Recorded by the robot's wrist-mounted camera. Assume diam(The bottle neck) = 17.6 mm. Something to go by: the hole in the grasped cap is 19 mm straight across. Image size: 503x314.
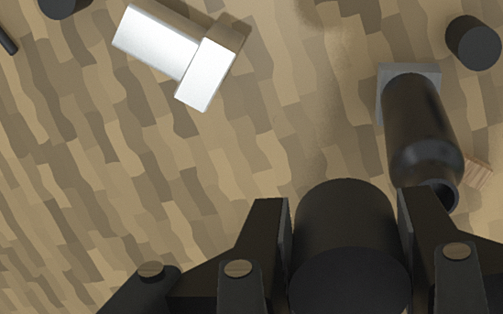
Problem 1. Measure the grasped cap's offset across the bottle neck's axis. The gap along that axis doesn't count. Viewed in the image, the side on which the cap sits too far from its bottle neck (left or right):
Left
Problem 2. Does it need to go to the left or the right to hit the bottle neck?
right
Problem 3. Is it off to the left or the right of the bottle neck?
left
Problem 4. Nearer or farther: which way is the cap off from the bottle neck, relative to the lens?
Nearer
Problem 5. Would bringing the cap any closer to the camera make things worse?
Yes
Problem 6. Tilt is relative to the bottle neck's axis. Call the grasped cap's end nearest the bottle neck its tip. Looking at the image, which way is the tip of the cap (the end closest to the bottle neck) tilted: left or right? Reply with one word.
left
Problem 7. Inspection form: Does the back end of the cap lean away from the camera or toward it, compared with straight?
The back end leans 2° toward the camera.
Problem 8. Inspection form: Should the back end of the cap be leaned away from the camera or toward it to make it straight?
The back end should be leaned 2° away from the camera.
